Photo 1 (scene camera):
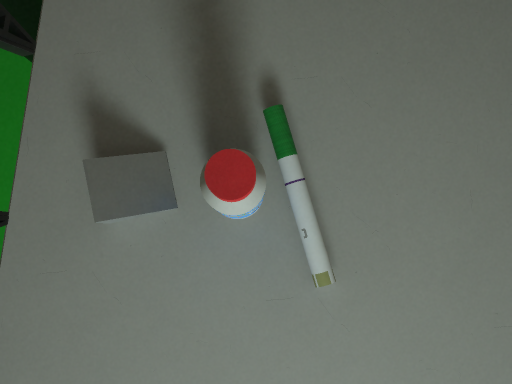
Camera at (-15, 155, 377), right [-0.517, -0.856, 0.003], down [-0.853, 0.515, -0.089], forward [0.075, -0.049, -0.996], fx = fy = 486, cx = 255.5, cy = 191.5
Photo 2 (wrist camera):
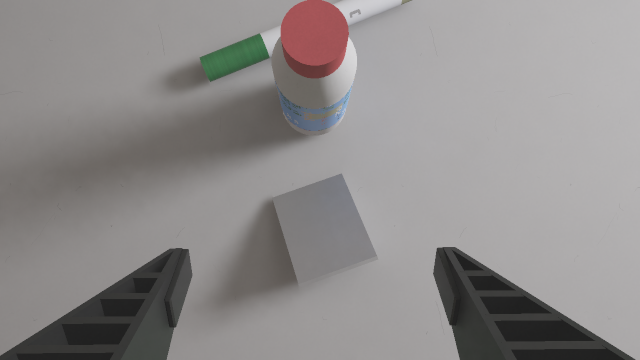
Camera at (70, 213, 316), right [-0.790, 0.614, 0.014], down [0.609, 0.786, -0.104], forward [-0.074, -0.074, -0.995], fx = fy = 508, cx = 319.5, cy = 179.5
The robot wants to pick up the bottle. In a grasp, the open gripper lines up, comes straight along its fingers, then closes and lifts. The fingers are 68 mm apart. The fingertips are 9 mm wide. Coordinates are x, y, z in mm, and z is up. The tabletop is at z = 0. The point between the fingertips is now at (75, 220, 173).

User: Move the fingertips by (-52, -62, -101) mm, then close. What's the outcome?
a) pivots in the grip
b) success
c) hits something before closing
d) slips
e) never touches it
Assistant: b
